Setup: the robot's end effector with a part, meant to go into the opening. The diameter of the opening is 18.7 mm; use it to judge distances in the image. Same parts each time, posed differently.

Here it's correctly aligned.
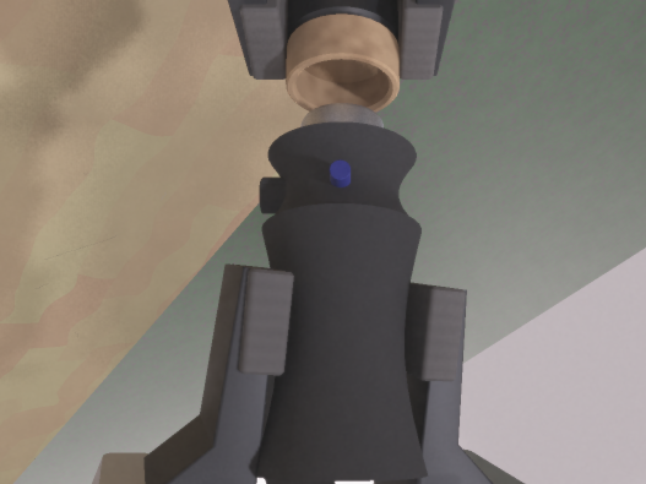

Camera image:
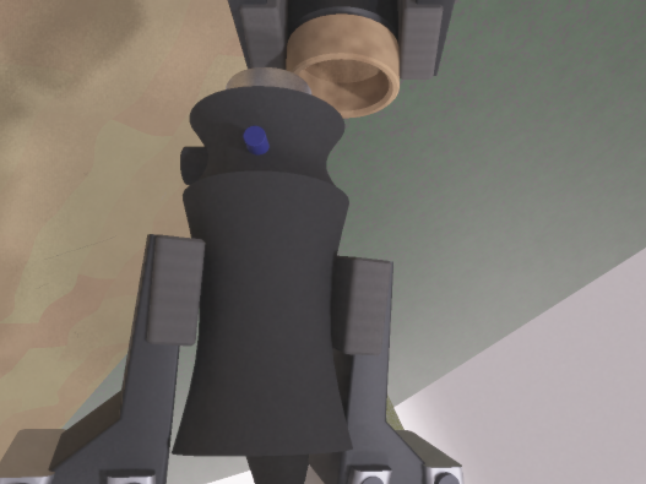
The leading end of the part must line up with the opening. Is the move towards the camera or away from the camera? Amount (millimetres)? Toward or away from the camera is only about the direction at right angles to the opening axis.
Away, 4 mm
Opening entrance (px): (342, 89)

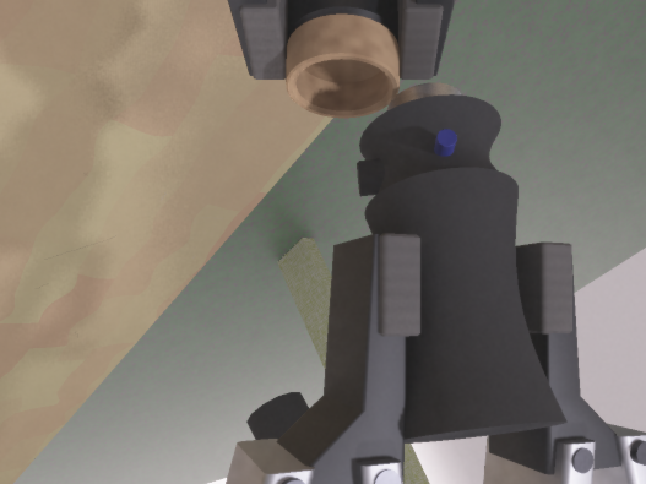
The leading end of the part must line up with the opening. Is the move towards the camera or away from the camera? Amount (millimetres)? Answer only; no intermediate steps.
Towards, 5 mm
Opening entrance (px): (342, 89)

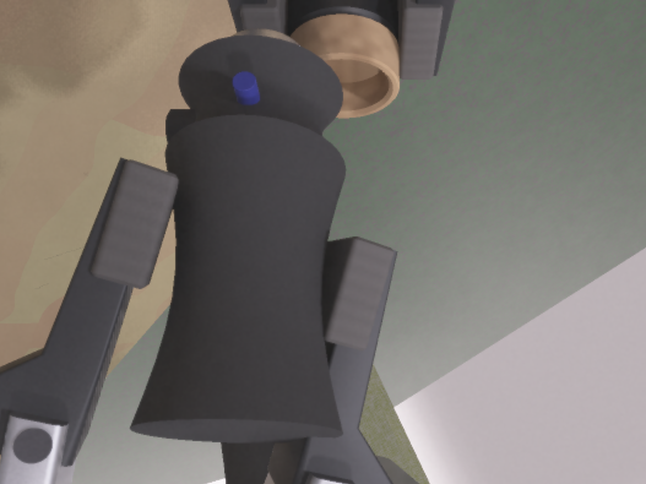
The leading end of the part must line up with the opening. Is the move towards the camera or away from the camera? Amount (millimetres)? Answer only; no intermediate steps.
Away, 10 mm
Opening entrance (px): (342, 89)

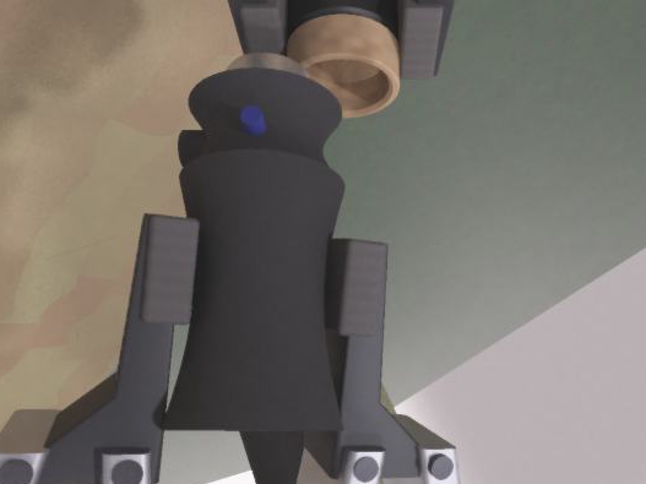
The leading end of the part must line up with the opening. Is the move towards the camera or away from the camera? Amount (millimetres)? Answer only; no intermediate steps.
Away, 3 mm
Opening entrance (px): (342, 89)

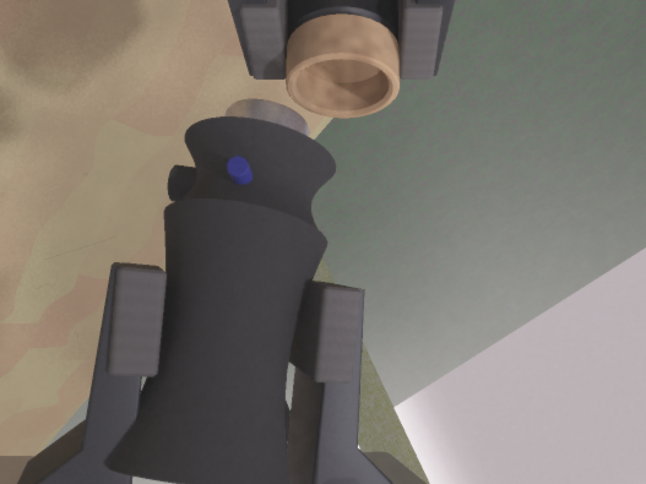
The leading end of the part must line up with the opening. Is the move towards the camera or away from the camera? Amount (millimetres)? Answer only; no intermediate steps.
Away, 1 mm
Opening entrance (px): (342, 89)

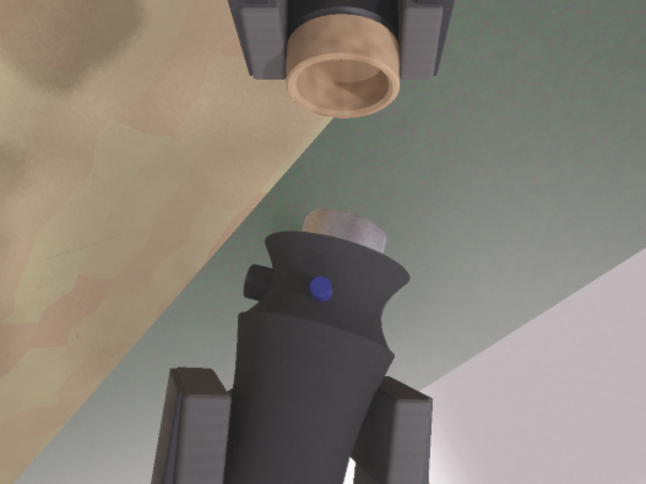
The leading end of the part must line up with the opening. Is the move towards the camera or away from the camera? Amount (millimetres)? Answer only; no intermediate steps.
Towards, 4 mm
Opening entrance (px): (342, 89)

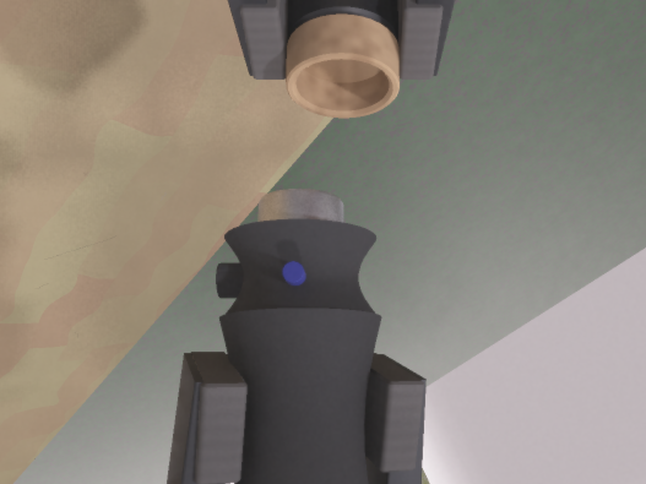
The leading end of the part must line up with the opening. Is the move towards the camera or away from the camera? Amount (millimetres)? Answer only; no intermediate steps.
Towards, 1 mm
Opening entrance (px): (342, 89)
